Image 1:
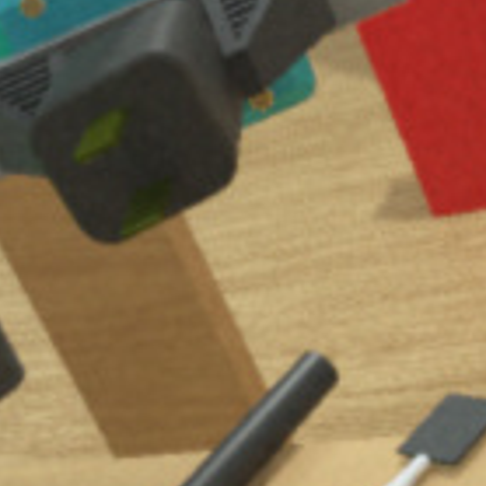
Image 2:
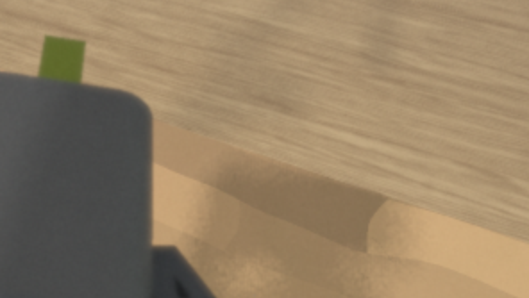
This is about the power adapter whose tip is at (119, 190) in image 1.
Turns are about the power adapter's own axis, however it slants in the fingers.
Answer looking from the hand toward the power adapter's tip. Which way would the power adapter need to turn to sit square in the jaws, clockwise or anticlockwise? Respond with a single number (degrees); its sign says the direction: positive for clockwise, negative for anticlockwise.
-6

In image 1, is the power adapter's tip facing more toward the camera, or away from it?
Toward
